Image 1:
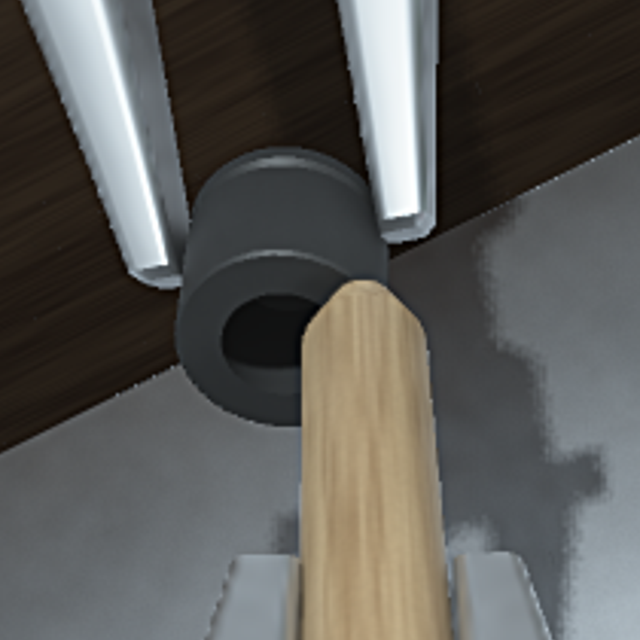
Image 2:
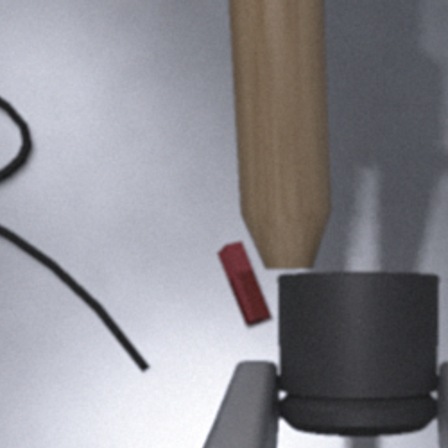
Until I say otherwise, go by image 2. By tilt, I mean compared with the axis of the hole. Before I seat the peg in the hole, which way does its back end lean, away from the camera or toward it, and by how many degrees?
Toward the camera, by 2 degrees.
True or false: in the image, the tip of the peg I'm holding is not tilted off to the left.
True
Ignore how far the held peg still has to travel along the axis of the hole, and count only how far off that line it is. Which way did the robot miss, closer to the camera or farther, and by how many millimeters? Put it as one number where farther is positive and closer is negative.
-3 mm
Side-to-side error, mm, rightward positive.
-11 mm
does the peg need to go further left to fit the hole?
no
